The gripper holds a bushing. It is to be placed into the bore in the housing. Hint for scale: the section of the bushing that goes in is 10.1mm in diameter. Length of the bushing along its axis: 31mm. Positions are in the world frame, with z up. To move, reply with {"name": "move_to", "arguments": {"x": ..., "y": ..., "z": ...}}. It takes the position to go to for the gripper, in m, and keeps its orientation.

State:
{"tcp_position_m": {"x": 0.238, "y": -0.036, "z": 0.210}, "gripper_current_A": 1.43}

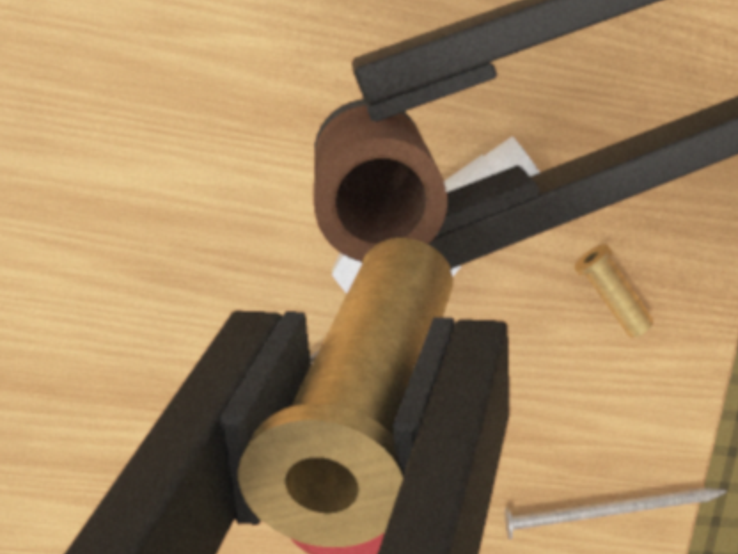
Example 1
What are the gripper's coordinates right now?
{"x": 0.238, "y": -0.036, "z": 0.210}
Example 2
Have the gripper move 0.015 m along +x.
{"name": "move_to", "arguments": {"x": 0.253, "y": -0.036, "z": 0.210}}
